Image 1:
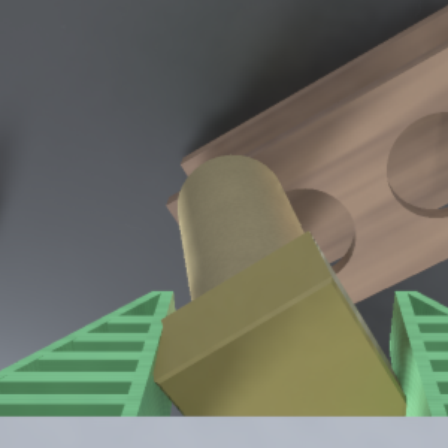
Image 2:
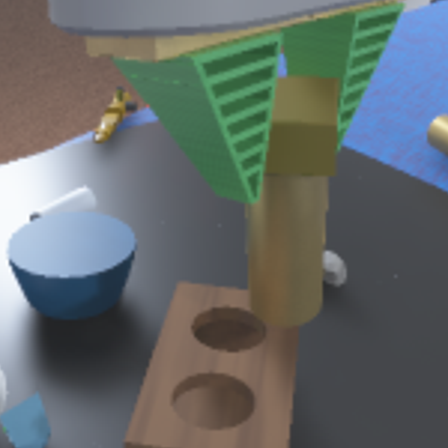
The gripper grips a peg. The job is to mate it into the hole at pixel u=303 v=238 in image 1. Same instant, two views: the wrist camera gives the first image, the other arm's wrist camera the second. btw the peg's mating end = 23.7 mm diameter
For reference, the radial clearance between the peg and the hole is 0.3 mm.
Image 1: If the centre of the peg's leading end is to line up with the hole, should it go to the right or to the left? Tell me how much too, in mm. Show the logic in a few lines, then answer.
Tip at (231, 205), hole at (303, 238)
Gap along the axis ≈ 5.9 mm
Pushed straight in, it lands at (232, 195)
Its miss has a component of 73.5 px to the left
Scale that way ≈ 4.37 px/mm
Offset = 73.5 / 4.37 = 16.8 mm
Answer: right, 16.8 mm

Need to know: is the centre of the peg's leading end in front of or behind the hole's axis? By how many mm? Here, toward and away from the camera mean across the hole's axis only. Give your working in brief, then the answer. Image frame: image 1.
Image 1: tip at (231, 205), hole at (303, 238)
Image 2: tip at (285, 304), hole at (229, 328)
Let g be the gap along the axis, d the offset away from image 1's camera, and s the offset to the right in image 1
s ≈ -16.8 mm
In image 1 it looks -7.8 mm out along the axis: 0.4 g + 0.91 d + 0.1 s = -7.8
In image 2 it looks 9.2 mm out along the axis: 0.8 g + 0.37 d - 0.47 s = 9.2
Solving: g = 6.0 mm, d = -9.3 mm
Answer: in front, 9.3 mm

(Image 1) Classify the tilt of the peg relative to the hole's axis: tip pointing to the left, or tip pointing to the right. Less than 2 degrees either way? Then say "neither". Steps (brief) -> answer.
Tip at (231, 205)
50 mm back along its center line: (265, 315)
If it were straight, that would be at (212, 316)
The difference has a component of 53.0 px to the right
At about 6.0 px/mm, that's 53.0 / 6.0 = 8.8 mm
Its tail end leans asin(8.8 / 50) = 10° that way, so its tip points to the left
Answer: left
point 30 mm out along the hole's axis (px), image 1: (306, 299)
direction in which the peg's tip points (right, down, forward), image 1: [-0.17, -0.52, 0.84]
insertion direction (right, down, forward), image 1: [0.01, -0.52, 0.85]
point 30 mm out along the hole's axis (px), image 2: (235, 248)
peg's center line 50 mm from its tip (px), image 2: (285, 175)
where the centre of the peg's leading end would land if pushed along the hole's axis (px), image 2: (283, 319)
